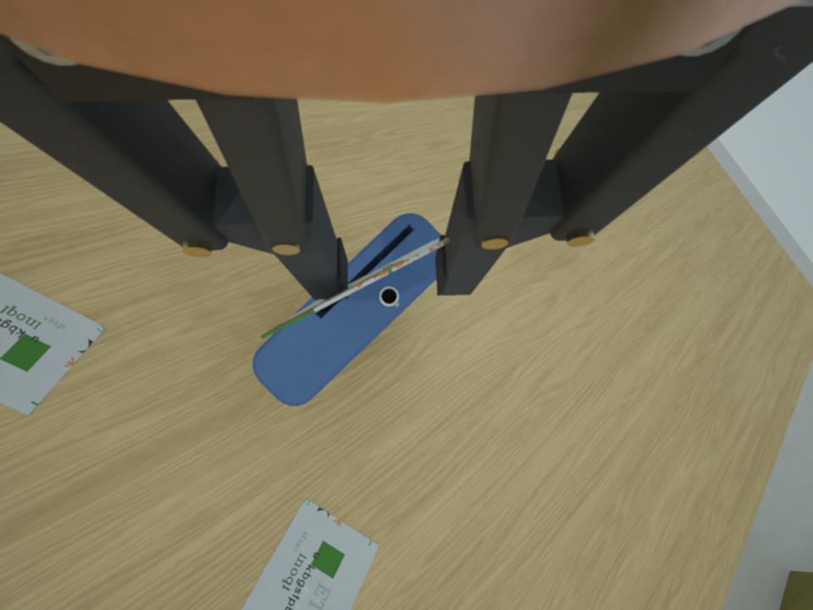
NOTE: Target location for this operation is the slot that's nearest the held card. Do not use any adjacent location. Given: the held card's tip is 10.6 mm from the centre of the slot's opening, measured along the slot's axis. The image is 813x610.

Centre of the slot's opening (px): (365, 271)
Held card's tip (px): (375, 272)
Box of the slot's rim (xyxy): [315, 224, 414, 318]
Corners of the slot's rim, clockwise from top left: (315, 313), (409, 224), (414, 229), (320, 318)
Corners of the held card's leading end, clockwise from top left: (319, 299), (429, 242), (430, 244), (320, 301)
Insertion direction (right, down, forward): [-0.06, -0.01, 1.00]
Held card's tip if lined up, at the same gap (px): (364, 269)
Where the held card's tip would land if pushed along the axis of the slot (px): (375, 273)

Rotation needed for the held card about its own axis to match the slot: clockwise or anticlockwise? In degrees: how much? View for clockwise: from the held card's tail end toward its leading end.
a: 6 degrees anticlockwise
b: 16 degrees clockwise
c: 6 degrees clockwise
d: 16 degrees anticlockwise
d

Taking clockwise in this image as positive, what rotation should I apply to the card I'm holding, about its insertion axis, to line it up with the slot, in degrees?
-16°

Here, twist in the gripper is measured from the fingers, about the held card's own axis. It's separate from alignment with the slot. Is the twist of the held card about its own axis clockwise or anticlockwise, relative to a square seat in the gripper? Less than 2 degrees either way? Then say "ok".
Anticlockwise

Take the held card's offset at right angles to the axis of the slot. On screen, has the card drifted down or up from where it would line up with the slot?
Down

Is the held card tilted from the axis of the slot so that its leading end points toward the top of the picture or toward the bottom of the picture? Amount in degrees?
5 degrees up

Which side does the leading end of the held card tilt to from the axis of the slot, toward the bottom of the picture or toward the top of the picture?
Up

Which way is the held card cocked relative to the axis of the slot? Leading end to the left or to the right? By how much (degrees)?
0 degrees

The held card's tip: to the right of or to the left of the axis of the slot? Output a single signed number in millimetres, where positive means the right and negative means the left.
4.4

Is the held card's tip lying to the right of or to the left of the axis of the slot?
Right
